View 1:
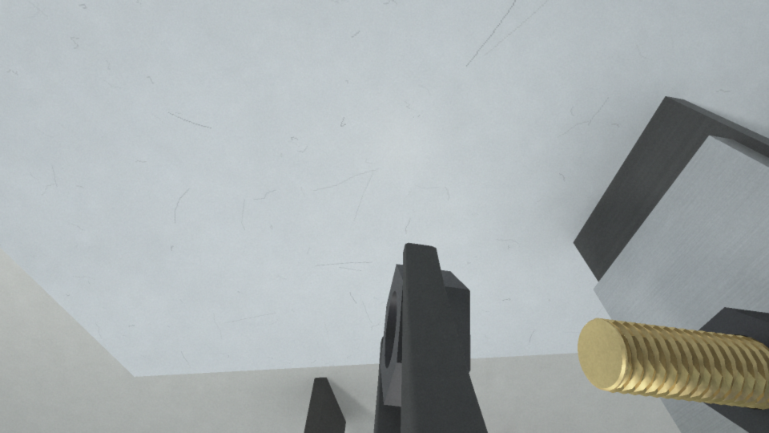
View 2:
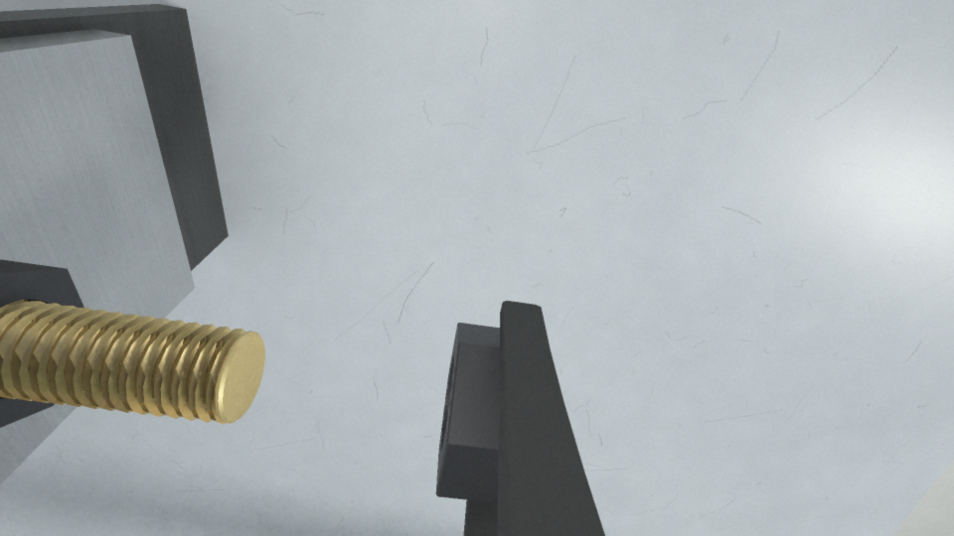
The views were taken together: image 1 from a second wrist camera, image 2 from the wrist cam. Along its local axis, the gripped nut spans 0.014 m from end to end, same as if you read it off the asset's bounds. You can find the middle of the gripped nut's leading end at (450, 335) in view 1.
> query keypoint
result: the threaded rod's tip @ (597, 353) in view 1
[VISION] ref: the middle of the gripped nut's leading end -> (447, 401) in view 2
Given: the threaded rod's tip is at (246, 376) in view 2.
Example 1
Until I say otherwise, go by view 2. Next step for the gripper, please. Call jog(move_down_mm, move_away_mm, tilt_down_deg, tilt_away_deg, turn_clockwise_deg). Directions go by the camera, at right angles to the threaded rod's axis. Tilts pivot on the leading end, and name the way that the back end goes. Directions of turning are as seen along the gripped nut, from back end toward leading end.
jog(0.0, 0.0, 0, 0, 0)
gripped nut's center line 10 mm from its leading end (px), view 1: (406, 330)
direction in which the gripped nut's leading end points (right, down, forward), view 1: [0.99, 0.14, 0.07]
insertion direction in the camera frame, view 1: [0.99, 0.14, 0.07]
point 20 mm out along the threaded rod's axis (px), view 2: (363, 391)
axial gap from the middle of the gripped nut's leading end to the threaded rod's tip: 35 mm
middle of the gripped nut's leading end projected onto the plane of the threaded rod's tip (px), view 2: (246, 376)
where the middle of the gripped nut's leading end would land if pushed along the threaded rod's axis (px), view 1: (597, 353)
